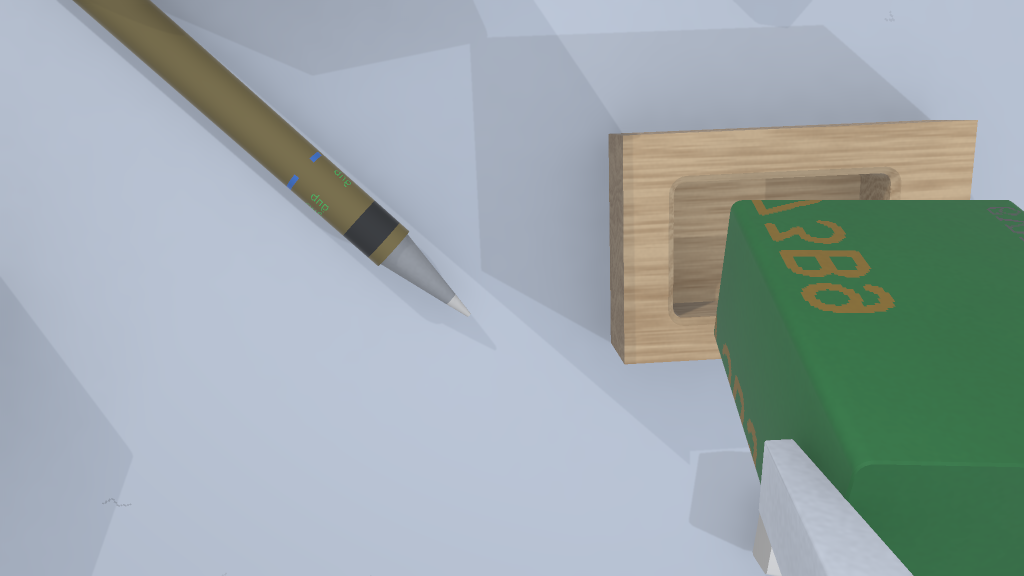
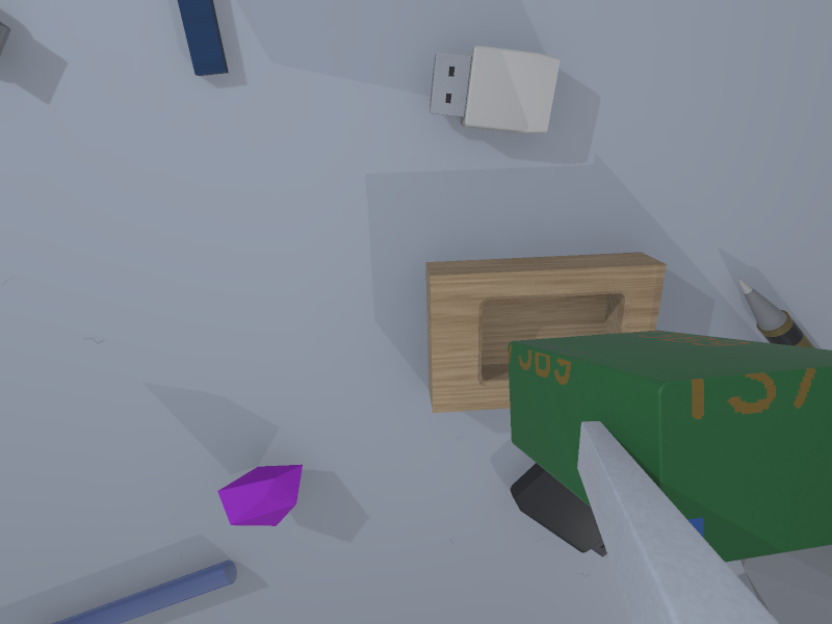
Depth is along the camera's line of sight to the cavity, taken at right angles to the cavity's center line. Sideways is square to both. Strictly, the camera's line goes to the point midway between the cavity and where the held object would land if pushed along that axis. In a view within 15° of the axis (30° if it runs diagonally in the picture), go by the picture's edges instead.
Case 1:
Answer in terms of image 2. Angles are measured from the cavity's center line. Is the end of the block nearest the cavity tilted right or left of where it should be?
left
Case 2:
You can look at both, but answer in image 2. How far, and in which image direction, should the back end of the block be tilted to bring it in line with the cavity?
16° to the left
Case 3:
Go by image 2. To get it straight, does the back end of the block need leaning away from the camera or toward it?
Away from the camera
